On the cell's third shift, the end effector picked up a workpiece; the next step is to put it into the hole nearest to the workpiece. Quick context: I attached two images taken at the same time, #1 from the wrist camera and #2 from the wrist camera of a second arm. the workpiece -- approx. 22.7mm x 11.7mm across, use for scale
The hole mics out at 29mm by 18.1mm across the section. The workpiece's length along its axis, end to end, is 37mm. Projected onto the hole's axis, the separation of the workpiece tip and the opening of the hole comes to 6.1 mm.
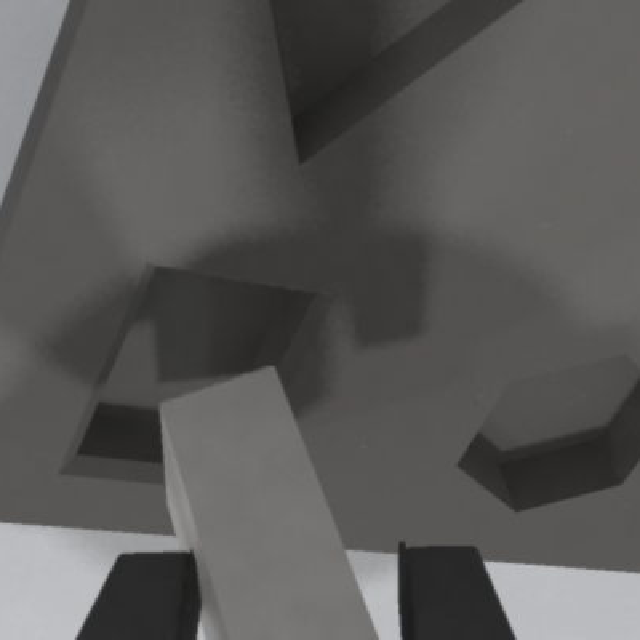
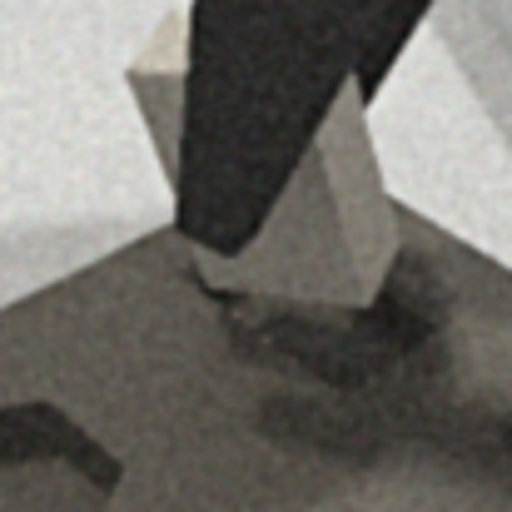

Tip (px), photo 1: [216, 434]
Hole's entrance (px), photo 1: [194, 386]
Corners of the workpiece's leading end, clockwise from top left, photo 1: [163, 400], [267, 366], [262, 464], [170, 497]
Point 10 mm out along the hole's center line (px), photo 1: [201, 463]
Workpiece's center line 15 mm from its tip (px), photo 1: [262, 574]
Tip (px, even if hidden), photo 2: [305, 266]
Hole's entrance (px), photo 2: [314, 296]
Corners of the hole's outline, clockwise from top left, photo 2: [190, 273], [288, 220], [441, 320], [344, 385]
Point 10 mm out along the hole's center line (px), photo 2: [318, 236]
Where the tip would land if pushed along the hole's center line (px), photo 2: [303, 303]
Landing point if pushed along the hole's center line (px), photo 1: [211, 389]
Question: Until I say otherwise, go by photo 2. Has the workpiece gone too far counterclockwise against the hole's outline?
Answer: Yes
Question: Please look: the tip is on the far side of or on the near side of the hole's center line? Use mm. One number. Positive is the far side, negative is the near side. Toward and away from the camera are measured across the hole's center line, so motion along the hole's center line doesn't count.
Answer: -1.4
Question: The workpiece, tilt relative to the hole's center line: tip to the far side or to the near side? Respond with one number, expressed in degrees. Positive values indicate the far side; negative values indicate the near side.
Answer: 6
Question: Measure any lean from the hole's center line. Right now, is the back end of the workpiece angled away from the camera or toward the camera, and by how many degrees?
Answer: Toward the camera, 6 degrees
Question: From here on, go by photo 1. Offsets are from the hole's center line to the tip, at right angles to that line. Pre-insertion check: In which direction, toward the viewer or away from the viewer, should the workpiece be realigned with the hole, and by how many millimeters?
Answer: Toward the viewer, 0.9 mm
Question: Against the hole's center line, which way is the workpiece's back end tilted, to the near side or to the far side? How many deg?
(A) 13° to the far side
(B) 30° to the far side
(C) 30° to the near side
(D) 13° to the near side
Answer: A
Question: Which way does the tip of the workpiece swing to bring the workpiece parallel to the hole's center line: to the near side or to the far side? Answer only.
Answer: Far side
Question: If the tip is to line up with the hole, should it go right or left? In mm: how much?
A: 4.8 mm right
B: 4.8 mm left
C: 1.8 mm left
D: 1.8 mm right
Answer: C
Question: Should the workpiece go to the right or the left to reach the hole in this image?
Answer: The left
